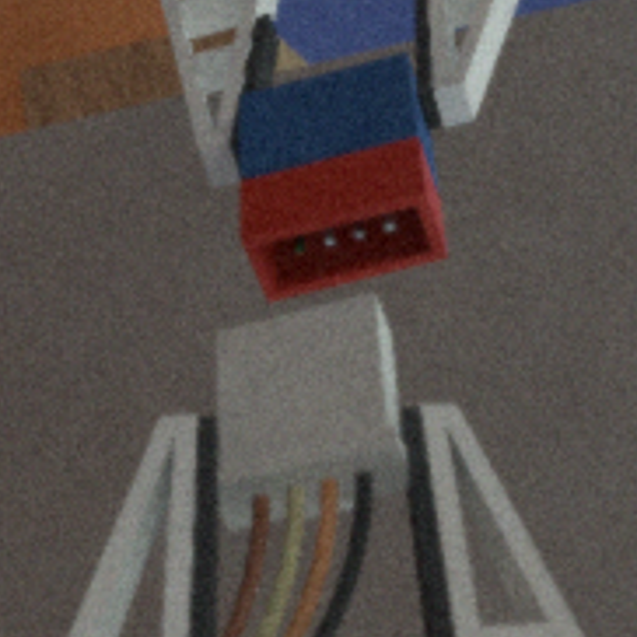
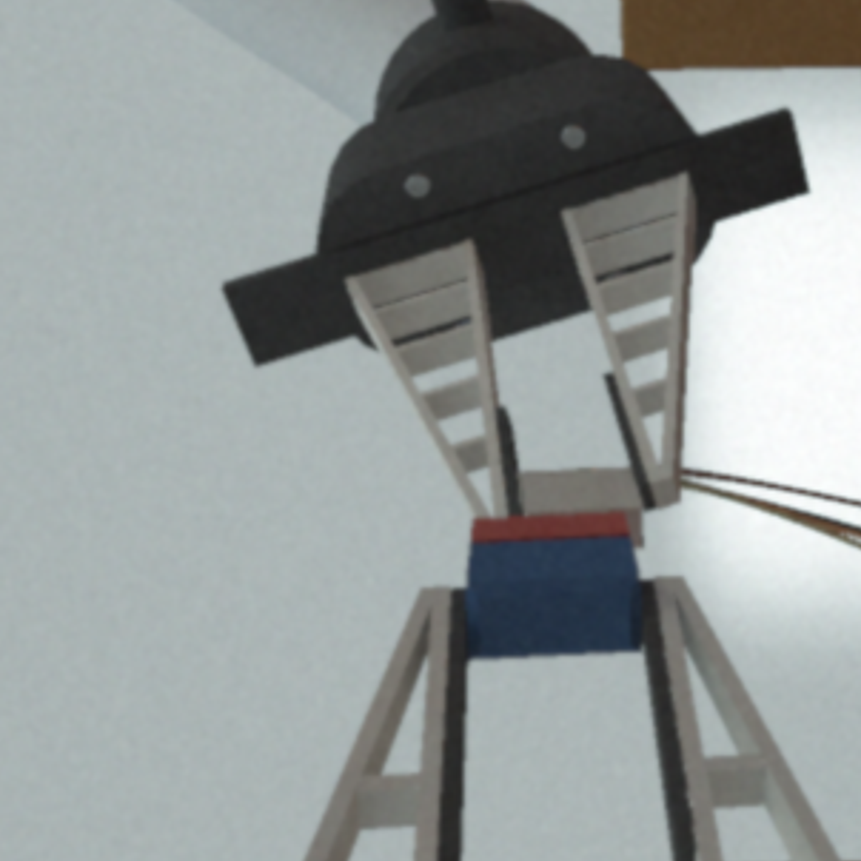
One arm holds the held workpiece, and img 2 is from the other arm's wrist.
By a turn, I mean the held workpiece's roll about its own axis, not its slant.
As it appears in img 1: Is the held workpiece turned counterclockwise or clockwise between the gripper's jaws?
Counterclockwise

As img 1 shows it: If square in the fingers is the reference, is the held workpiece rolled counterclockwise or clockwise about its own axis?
Counterclockwise

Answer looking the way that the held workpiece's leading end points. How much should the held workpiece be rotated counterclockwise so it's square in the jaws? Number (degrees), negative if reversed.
-16
